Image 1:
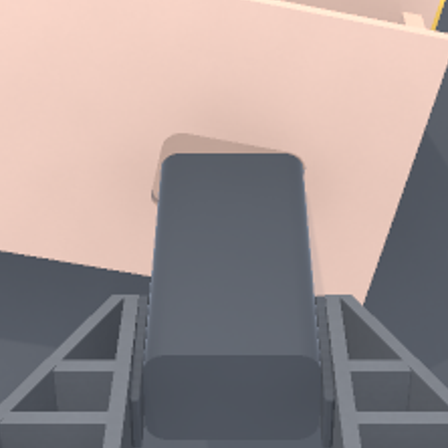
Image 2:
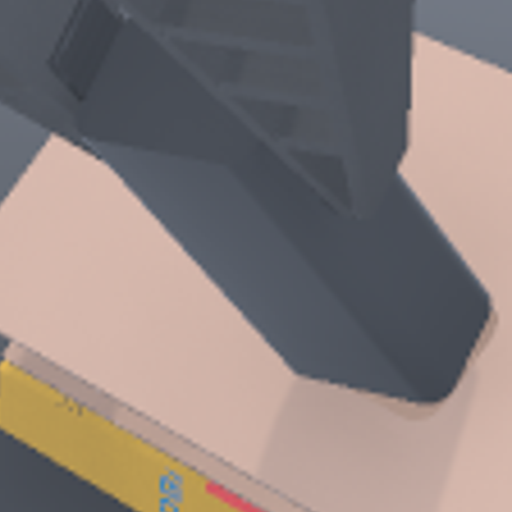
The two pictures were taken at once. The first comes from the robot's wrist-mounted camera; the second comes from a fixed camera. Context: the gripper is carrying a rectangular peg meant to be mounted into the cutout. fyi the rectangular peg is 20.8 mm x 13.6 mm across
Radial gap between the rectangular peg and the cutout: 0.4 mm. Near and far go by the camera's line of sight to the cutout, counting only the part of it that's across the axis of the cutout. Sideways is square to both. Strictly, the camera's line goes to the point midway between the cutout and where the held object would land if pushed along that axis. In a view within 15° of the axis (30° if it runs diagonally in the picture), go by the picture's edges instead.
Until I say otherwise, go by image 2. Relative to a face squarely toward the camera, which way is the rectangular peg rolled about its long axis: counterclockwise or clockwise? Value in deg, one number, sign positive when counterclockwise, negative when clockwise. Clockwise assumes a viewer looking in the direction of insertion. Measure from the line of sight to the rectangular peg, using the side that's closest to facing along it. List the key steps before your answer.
Across its leading end, its midline runs from (360, 390) to (416, 274)
Square to the camera, that would run from (337, 376) to (440, 287)
So it's rolled about 30° counterclockwise
Final answer: 30
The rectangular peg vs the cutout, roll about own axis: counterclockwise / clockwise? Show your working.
Across its leading end, its midline runs from (360, 390) to (416, 274)
Matched to the cutout, that would run from (349, 386) to (427, 278)
So it's rolled about 12° counterclockwise
Final answer: Counterclockwise
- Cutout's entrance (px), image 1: (227, 182)
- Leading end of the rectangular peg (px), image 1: (232, 191)
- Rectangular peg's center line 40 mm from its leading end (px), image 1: (232, 388)
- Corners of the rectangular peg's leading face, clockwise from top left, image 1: (160, 153), (303, 153), (301, 228), (163, 228)
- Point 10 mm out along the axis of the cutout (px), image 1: (227, 223)
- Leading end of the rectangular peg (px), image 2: (388, 332)
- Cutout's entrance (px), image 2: (392, 333)
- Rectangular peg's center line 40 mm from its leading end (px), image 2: (196, 96)
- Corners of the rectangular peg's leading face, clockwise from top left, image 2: (335, 257), (501, 291), (444, 410), (279, 371)
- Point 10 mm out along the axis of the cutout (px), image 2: (349, 280)
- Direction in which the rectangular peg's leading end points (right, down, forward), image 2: [0.41, 0.34, 0.85]
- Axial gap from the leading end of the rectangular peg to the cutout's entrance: 1.5 mm
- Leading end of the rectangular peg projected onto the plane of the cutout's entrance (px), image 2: (394, 339)
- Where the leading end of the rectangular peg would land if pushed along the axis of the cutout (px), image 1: (232, 185)
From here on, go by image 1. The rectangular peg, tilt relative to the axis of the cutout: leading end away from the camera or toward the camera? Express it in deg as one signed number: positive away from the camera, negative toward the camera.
0
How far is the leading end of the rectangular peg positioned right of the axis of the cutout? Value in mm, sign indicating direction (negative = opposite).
0.6
